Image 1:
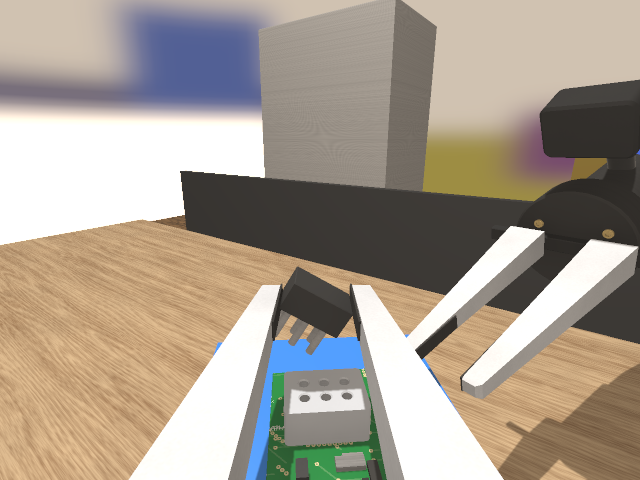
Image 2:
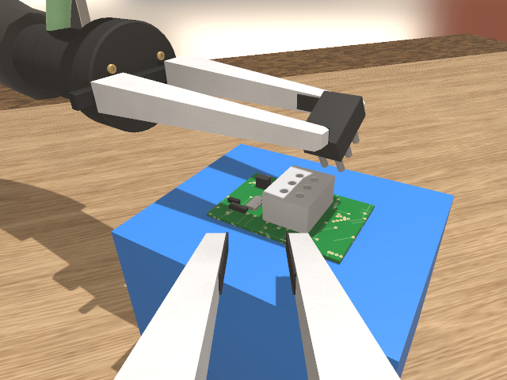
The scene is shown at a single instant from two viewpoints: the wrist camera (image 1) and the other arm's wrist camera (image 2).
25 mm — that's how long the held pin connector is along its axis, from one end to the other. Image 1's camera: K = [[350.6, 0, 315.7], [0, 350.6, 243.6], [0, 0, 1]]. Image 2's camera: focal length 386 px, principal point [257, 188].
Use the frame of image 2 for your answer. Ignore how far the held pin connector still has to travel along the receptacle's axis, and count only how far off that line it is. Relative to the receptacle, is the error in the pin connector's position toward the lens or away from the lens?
Away from the lens

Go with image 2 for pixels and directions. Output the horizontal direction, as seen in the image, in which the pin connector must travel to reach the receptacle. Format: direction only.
left

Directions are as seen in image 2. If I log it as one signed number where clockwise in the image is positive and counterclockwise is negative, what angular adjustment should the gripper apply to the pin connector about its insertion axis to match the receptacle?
-4°

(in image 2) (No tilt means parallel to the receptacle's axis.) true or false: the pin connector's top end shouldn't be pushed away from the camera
false

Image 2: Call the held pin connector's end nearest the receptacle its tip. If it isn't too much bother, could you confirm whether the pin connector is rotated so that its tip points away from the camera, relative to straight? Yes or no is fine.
Yes

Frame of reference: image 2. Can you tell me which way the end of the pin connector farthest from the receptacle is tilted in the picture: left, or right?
Left

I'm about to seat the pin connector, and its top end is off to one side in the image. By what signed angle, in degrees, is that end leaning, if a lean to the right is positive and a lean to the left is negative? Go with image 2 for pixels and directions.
-14°

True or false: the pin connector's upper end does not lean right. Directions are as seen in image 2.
true
